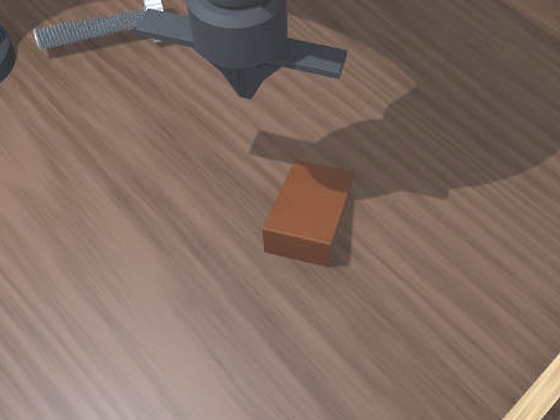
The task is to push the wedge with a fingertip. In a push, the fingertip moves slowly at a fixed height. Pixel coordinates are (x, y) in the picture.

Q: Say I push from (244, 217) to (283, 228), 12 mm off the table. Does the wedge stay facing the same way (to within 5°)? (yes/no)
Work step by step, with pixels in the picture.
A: In the picture, it goes mostly right.
The center of mass is at (307, 217).
The push's line passes below the center of mass.
Pushing right, below the center of mass, turns it counterclockwise.
Answer: no
